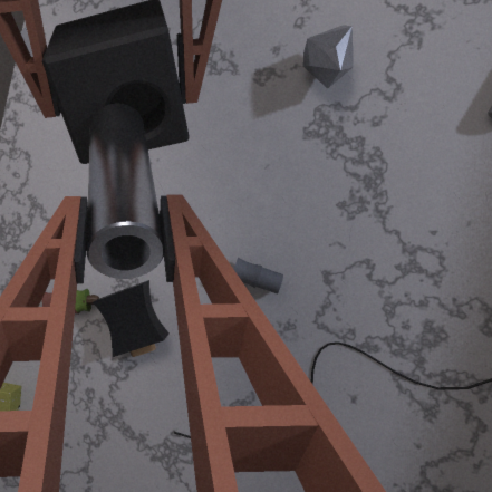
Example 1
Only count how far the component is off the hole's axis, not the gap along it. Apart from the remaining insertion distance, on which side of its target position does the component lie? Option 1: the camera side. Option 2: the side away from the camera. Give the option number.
2

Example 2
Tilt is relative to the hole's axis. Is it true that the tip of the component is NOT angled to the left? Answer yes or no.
no

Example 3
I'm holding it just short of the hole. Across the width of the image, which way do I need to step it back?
To the right.
